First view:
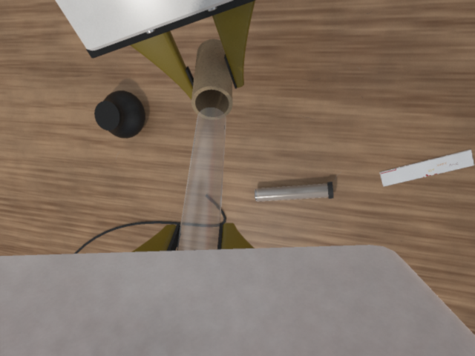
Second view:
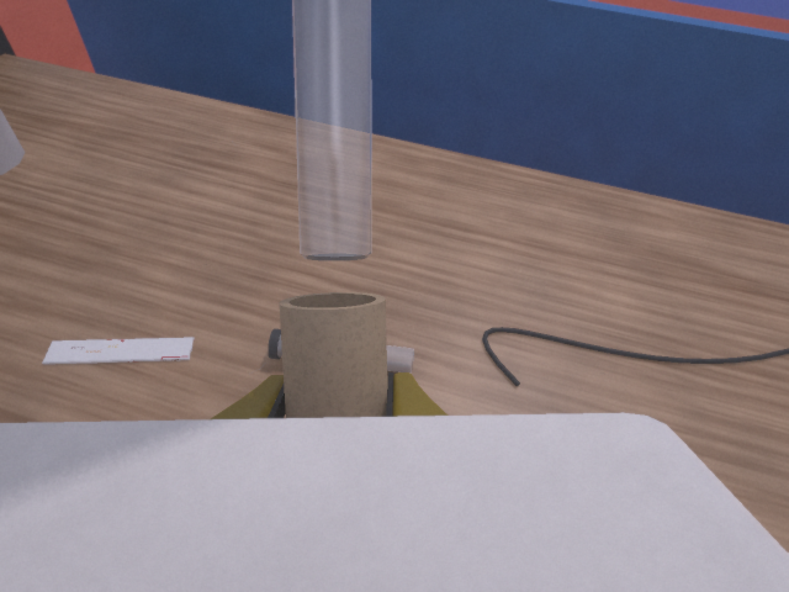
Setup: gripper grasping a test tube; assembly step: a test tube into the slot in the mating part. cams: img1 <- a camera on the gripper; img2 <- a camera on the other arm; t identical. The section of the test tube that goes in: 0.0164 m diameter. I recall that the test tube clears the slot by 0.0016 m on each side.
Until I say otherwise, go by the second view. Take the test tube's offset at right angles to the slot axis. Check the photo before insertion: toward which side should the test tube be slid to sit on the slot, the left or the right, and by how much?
The left, 1.1 mm

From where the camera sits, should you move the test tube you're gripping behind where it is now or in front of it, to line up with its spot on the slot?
In front

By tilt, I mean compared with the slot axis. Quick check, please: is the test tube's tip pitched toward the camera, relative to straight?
No

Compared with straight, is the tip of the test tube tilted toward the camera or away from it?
The tip is tilted 2° away from the camera.
